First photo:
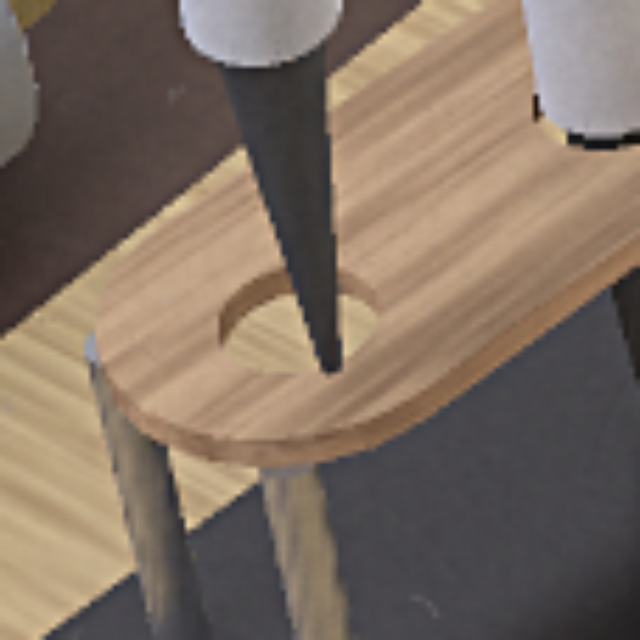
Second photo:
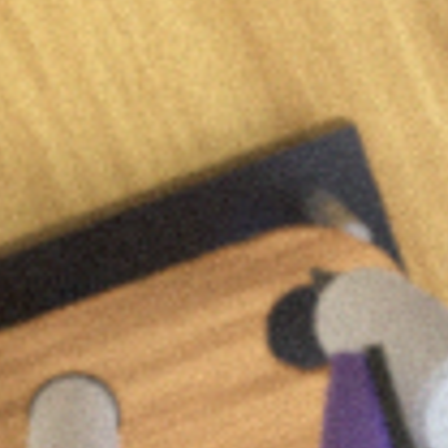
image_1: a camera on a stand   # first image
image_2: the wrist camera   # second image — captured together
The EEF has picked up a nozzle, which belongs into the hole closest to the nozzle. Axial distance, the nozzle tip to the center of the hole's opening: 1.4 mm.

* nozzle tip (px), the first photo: (331, 366)
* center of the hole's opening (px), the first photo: (298, 318)
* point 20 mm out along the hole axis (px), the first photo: (261, 141)
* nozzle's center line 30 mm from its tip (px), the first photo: (281, 110)
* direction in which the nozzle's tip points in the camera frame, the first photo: [0.03, 0.71, 0.70]
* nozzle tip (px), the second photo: (314, 273)
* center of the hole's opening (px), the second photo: (311, 329)
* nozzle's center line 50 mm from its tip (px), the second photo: (384, 332)
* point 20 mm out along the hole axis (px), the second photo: (332, 365)
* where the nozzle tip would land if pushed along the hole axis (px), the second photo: (313, 271)
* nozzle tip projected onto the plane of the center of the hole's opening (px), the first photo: (334, 378)
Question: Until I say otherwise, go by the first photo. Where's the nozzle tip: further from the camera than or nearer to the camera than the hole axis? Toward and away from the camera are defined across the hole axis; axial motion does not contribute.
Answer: nearer
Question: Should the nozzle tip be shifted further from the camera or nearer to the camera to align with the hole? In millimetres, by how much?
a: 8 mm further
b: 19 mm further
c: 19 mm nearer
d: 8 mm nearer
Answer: a
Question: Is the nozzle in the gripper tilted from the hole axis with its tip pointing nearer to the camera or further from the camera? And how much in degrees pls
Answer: further, 3.8°
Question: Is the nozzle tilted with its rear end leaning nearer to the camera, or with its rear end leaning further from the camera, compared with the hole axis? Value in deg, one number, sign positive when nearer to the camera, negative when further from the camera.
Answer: 3.8
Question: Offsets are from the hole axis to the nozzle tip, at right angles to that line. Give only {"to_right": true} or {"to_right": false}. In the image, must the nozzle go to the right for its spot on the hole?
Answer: {"to_right": false}
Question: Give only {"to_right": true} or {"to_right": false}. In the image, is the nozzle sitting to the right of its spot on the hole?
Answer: {"to_right": true}
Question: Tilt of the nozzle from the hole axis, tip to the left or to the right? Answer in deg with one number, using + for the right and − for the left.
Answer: -0.3
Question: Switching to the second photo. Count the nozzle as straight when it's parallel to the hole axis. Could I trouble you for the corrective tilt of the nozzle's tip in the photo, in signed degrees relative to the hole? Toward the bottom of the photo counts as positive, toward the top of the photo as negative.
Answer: -3.8°
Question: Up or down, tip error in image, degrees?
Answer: Down 3.8°
